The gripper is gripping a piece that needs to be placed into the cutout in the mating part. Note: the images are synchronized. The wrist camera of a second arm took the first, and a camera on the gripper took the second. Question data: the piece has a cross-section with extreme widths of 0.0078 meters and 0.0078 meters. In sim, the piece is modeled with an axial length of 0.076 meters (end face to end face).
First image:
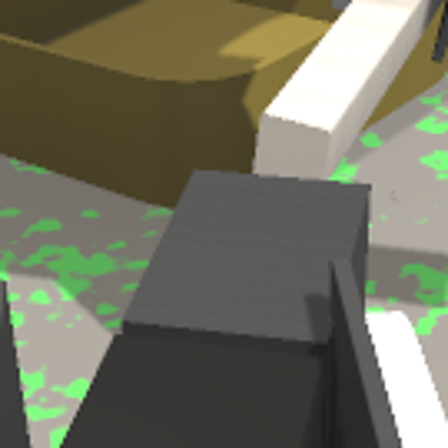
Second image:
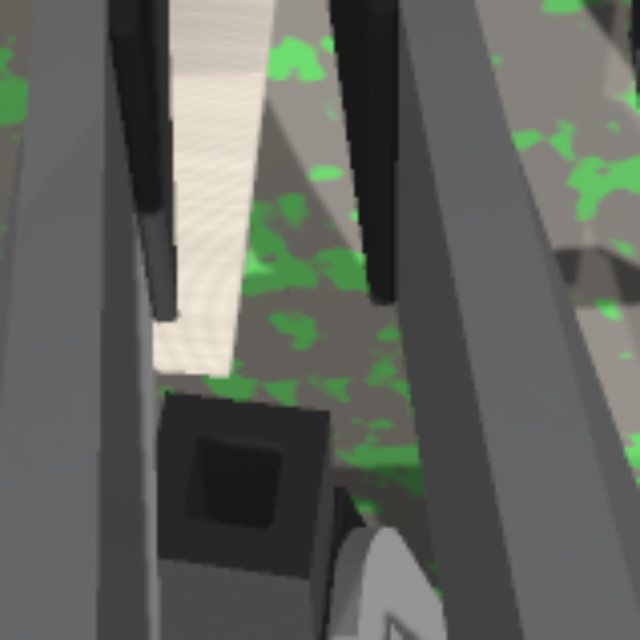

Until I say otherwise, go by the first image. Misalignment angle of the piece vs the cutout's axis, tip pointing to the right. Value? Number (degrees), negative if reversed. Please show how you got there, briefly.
Tip at (290, 155)
30 mm back along its center line: (364, 52)
If it were straight, that would be at (334, 39)
The difference has a component of 32.4 px to the right
At about 8.12 px/mm, that's 32.4 / 8.12 = 4.0 mm
Its rear end leans asin(4.0 / 30) = 8° that way, so its tip points to the left
So: -8

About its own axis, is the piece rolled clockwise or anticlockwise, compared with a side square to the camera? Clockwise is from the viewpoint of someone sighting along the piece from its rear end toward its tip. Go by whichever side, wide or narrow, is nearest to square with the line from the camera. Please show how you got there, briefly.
Across its tip, its midline runs from (256, 146) to (325, 164)
Square to the camera, that would run from (261, 133) to (320, 176)
So it's rolled about 24° clockwise
So: Clockwise

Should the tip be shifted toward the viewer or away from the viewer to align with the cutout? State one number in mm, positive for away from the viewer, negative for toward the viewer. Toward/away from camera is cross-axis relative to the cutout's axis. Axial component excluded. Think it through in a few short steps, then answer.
The first image: tip at (290, 155), cutout at (281, 253)
The second image: tip at (187, 332), cutout at (233, 480)
Let g be the gap along the axis, d the offset away from the first image's camera, and s the offset to the right in the first image
s ≈ -2.4 mm
In the first image it looks 10.1 mm out along the axis: 0.55 g - 0.83 d - 0.01 s = 10.1
In the second image it looks 11.9 mm out along the axis: 0.48 g + 0.88 d + 0.02 s = 11.9
Solving: g = 21.3 mm, d = 2.0 mm
So: -2.0

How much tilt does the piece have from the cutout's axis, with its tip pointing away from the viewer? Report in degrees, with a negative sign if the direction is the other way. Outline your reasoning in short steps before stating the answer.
Tip at (290, 155)
30 mm back along its center line: (364, 52)
If it were straight, that would be at (334, 39)
The difference has a component of 0.4 px away from the viewer
At about 7.76 px/mm, that's 0.4 / 7.76 = 0.1 mm
Its rear end leans asin(0.1 / 30) = 0° that way
So: 0
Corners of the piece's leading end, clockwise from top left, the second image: (145, 289), (234, 296), (230, 377), (137, 369)
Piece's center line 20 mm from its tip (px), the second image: (201, 178)
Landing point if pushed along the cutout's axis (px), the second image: (204, 463)
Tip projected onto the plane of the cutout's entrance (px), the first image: (250, 261)
